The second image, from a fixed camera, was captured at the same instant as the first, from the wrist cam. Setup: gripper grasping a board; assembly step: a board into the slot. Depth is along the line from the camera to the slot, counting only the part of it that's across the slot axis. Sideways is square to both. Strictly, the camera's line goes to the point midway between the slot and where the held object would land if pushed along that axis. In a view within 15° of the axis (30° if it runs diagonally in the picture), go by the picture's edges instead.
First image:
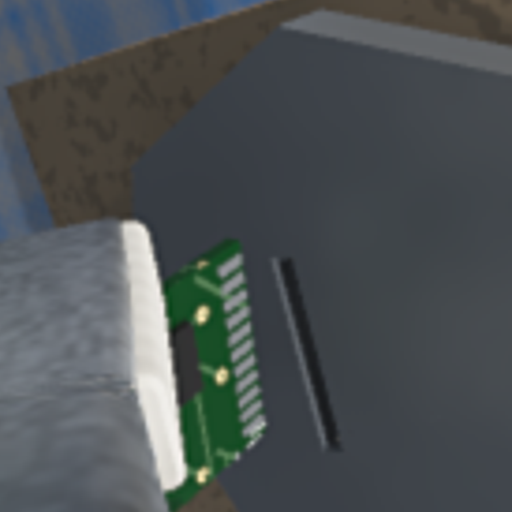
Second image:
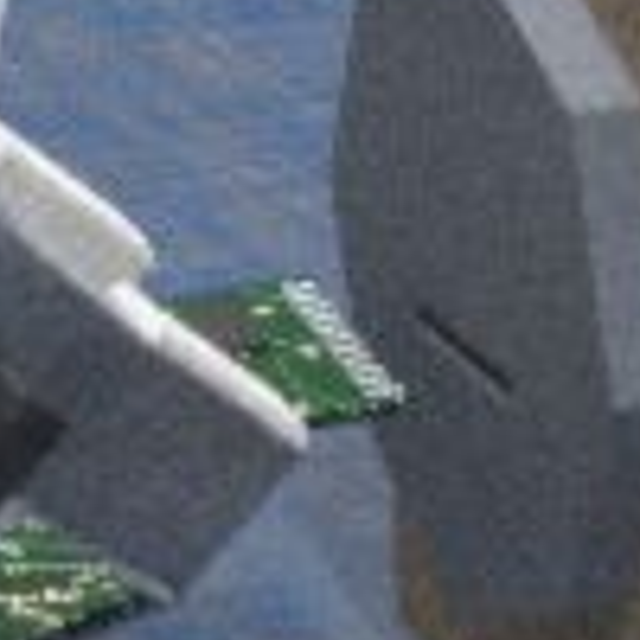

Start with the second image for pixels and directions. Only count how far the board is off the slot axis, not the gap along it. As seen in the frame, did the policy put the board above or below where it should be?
Above
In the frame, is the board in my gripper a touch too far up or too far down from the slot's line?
up
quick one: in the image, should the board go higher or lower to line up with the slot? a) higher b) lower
b
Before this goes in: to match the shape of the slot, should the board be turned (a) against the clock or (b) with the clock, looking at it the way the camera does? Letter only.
a
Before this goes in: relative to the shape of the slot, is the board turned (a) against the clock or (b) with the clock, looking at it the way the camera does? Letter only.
b
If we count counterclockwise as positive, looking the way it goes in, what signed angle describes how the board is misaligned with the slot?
-13°
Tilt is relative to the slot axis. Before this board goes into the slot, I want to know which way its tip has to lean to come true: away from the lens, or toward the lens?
Toward the lens
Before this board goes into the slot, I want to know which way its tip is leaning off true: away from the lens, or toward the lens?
Away from the lens
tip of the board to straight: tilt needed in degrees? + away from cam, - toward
-2°
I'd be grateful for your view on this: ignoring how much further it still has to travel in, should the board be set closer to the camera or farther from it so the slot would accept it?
closer
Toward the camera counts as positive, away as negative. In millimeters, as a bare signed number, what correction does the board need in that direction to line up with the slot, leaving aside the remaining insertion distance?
6.2
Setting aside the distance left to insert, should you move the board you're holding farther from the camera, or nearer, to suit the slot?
Nearer
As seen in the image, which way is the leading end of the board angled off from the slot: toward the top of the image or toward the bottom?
top
